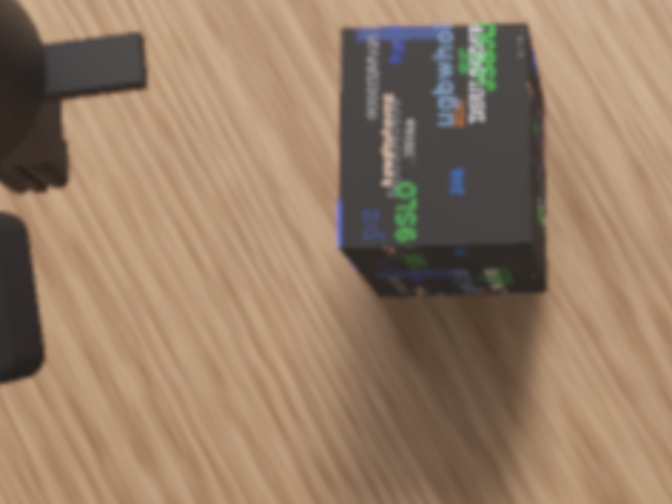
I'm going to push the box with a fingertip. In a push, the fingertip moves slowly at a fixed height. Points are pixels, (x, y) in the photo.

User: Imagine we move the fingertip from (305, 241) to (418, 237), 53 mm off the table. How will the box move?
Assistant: It slides, and turns counterclockwise by about 25° (seen from above).
